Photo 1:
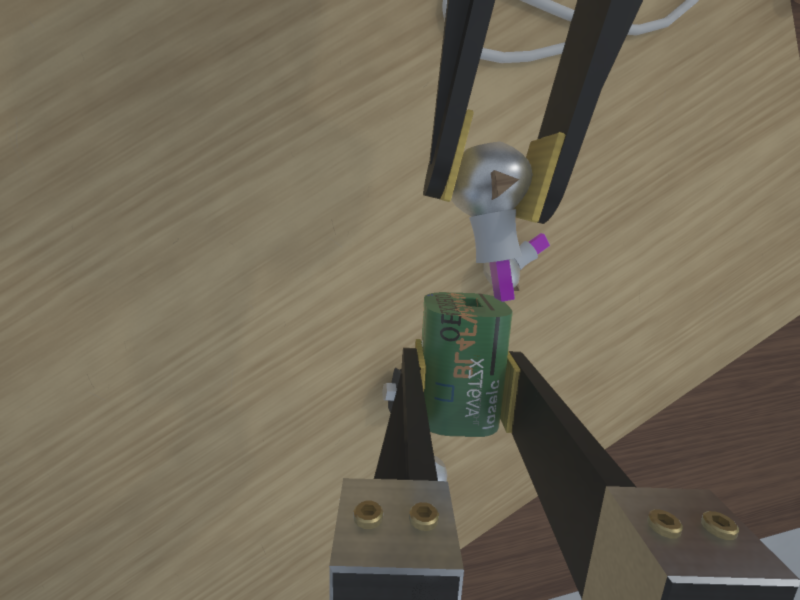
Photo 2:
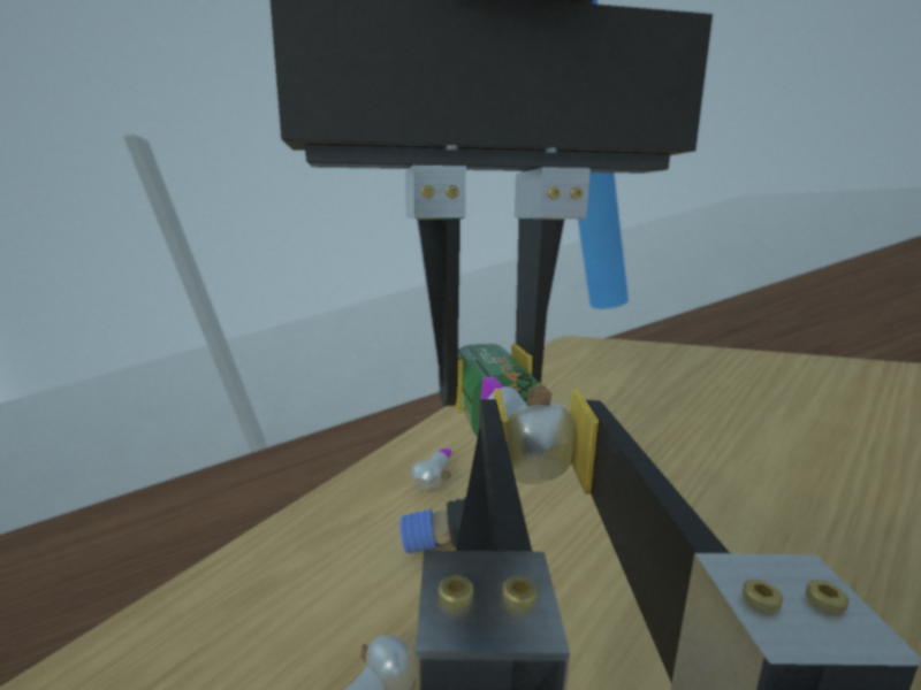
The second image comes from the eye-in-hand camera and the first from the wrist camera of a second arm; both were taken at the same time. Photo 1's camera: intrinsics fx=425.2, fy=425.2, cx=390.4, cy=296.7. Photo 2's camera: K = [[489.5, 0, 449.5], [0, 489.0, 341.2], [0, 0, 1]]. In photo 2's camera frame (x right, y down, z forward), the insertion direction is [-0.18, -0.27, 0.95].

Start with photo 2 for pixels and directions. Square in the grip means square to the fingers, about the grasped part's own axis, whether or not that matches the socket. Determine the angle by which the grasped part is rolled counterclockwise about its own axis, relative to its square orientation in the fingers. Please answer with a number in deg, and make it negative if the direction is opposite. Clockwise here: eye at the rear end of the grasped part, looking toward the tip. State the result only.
-3
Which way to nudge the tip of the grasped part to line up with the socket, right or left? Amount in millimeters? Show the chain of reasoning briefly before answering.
Tip at [486, 388], socket at [500, 413]
Gap along the axis ≈ 4.5 mm
Pushed straight in, it lands at [483, 383]
Its miss has a component of 18.0 px left
Scale that way ≈ 2.82 px/mm
Offset = 18.0 / 2.82 = 6.4 mm
So: 6.4 mm right
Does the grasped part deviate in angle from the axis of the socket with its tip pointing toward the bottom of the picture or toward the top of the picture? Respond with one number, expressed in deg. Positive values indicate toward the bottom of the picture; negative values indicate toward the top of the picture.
-8
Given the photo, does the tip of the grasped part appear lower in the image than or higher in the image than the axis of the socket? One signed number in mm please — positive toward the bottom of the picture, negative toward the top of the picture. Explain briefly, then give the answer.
Tip at [486, 388], socket at [500, 413]
Gap along the axis ≈ 4.5 mm
Pushed straight in, it lands at [483, 383]
Its miss has a component of 31.7 px toward the top of the picture
Scale that way ≈ 2.7 px/mm
Offset = 31.7 / 2.7 = 11.7 mm
So: -11.7
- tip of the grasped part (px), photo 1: [504, 298]
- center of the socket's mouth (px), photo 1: [471, 301]
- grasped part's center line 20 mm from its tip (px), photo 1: [494, 226]
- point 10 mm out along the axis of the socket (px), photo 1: [474, 269]
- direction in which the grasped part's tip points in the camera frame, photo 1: [0.17, 0.98, 0.12]
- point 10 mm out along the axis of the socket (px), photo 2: [509, 426]
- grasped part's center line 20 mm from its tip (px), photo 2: [516, 420]
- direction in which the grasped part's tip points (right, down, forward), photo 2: [-0.38, -0.39, 0.84]
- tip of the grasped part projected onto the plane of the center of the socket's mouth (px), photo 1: [502, 314]
